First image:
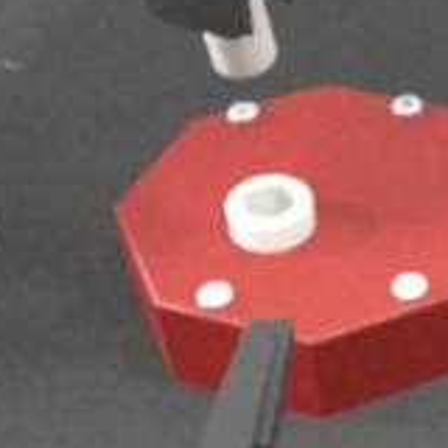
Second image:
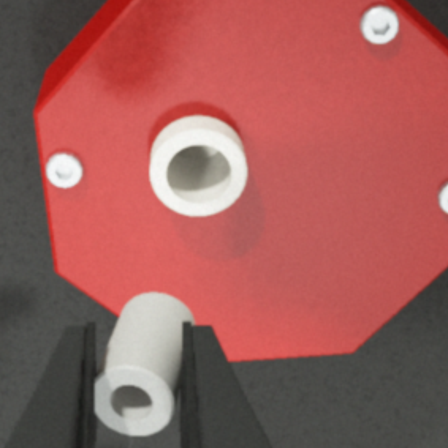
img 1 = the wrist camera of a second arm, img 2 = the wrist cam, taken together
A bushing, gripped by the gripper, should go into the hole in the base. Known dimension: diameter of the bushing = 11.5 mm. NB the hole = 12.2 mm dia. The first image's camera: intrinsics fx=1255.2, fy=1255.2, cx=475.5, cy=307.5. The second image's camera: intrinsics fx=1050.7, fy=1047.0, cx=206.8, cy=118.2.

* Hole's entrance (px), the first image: [269, 201]
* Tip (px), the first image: [245, 56]
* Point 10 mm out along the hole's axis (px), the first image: [262, 162]
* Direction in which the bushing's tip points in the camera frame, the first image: [0.09, 0.60, 0.80]
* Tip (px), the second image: [157, 325]
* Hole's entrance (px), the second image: [198, 174]
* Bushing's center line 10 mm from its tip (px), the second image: [143, 366]
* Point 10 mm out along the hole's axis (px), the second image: [200, 199]
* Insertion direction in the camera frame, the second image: [-0.04, -0.39, 0.92]
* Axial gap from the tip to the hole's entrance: 41 mm
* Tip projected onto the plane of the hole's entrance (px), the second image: [159, 199]
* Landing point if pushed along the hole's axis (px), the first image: [272, 227]
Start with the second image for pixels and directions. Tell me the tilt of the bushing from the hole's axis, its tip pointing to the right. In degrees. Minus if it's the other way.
11
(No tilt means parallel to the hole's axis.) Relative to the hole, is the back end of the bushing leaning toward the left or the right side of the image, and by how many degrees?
Toward the left side, 11 degrees
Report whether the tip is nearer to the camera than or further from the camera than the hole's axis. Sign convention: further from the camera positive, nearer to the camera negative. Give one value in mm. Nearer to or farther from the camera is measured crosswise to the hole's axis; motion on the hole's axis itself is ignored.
5
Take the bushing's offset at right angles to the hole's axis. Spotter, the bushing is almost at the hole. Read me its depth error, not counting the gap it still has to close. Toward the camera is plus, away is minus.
-5 mm
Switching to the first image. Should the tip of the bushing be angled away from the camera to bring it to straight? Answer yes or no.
no
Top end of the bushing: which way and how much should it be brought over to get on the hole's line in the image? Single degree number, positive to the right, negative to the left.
6°
